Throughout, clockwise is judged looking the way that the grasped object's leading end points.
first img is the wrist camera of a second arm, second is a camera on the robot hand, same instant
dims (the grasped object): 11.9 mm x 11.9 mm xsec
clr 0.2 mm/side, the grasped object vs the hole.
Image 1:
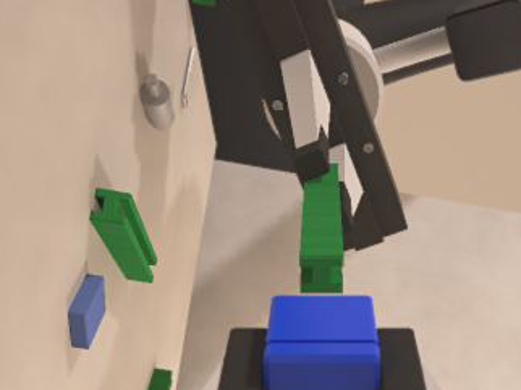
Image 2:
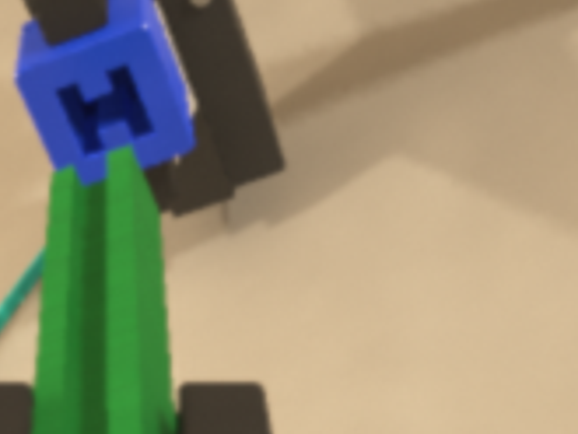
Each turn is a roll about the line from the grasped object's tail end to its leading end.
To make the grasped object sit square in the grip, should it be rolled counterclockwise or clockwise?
Clockwise

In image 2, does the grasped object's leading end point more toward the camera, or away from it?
Away
